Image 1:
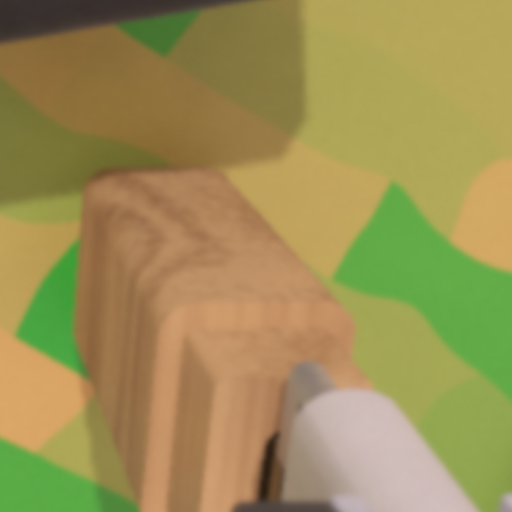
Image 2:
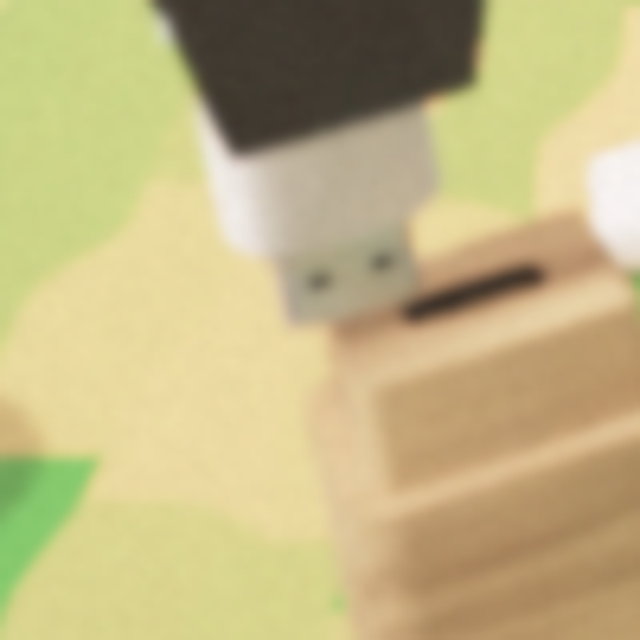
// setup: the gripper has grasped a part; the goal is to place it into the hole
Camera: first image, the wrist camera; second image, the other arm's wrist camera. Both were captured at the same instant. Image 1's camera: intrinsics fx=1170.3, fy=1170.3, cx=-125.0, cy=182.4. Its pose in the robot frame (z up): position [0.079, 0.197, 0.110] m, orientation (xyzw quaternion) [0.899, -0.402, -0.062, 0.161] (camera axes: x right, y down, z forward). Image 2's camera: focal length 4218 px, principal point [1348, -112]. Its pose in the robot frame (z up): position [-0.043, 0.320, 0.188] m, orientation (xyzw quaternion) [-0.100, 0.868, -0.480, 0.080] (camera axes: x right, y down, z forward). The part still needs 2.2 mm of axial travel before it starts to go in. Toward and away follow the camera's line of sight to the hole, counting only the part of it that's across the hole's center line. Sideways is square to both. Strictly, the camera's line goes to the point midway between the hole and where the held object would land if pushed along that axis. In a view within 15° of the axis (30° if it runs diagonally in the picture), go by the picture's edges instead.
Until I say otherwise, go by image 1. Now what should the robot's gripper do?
Move the part 3.7 mm left and 6.0 mm away from the camera. Then push it straight in.
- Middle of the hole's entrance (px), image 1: [280, 482]
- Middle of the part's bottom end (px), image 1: [300, 413]
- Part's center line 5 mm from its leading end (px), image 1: [325, 454]
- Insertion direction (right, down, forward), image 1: [-0.02, -0.34, 0.94]
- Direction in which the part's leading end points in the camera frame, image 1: [0.02, -0.34, 0.94]
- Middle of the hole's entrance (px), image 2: [474, 294]
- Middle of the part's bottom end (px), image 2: [353, 304]
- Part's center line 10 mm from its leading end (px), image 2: [326, 167]
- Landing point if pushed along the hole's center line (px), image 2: [359, 333]
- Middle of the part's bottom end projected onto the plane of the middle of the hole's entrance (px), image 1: [289, 397]
